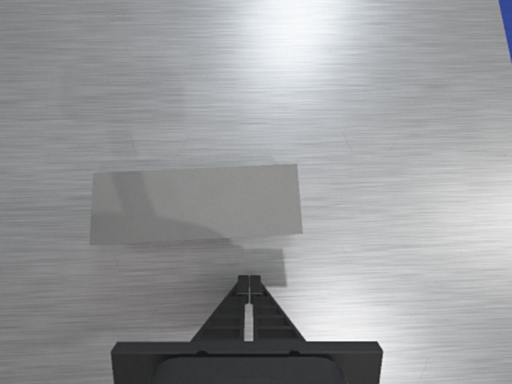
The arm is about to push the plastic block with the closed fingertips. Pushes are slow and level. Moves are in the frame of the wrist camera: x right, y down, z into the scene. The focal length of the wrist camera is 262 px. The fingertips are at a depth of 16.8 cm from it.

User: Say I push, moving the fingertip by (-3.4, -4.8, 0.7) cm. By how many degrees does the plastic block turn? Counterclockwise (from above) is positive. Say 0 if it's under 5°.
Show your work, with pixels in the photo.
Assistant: The push goes from (249, 279) to (199, 204).
In the photo, it goes mostly up.
The center of mass is at (202, 206).
The push's line passes through the center of mass.
Pushing up, through the center of mass, slides it with almost no turn.
Answer: 0
